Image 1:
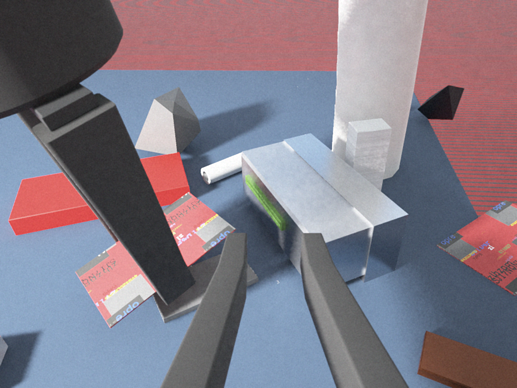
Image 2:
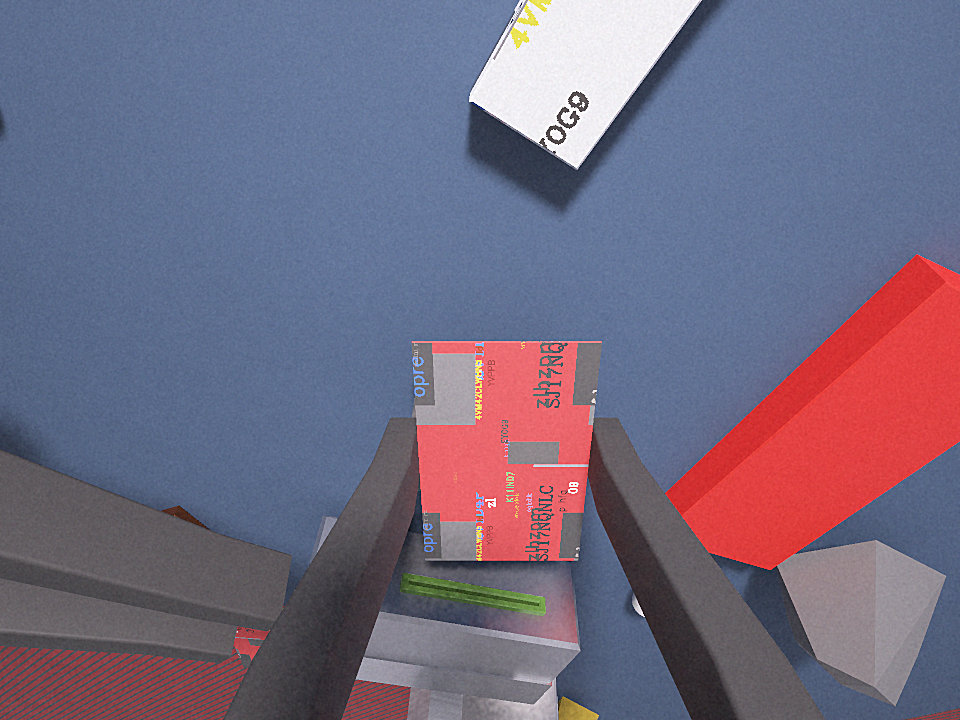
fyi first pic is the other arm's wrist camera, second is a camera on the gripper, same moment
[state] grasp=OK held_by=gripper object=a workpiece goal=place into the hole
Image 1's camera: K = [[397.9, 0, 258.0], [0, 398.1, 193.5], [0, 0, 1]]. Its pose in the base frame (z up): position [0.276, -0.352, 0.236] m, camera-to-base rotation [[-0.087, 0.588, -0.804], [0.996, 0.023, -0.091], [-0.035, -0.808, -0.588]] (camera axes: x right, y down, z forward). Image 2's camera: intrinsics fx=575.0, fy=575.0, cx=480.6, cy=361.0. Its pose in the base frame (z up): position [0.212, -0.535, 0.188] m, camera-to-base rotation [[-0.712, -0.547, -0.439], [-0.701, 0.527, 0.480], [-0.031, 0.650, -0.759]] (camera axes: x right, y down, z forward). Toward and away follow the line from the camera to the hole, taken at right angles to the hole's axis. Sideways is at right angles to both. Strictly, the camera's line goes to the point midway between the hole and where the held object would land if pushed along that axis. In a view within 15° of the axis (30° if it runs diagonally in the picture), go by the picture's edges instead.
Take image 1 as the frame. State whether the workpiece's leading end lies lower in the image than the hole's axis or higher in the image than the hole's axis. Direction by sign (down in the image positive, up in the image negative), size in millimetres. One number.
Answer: -4

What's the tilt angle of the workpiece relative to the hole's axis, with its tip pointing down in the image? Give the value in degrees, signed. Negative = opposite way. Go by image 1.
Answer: -20

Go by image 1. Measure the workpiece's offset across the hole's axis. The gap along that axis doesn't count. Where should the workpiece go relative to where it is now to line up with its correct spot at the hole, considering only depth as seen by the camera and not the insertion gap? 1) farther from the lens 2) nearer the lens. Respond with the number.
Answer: 1

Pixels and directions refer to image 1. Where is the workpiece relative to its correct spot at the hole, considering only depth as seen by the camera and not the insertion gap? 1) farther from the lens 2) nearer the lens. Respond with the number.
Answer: 2

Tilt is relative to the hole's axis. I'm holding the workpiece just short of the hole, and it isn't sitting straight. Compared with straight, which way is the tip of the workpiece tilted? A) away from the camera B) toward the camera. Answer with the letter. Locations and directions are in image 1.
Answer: A

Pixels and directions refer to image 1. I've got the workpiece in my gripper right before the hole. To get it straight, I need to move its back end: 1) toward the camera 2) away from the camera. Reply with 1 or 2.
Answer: 2

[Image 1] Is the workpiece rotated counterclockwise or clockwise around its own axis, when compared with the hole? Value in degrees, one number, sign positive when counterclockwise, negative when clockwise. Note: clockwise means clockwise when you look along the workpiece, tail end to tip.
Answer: 0
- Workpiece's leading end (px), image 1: [210, 209]
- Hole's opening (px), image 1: [261, 201]
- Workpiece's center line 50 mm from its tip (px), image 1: [145, 258]
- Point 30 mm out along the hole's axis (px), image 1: [220, 213]
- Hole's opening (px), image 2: [475, 592]
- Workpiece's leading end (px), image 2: [501, 559]
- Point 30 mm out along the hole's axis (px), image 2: [497, 554]
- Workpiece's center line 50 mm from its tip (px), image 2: [504, 444]
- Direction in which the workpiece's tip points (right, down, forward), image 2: [0.00, 0.88, 0.47]
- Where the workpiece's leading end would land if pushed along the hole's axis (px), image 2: [474, 605]
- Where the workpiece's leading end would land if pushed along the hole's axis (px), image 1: [261, 194]
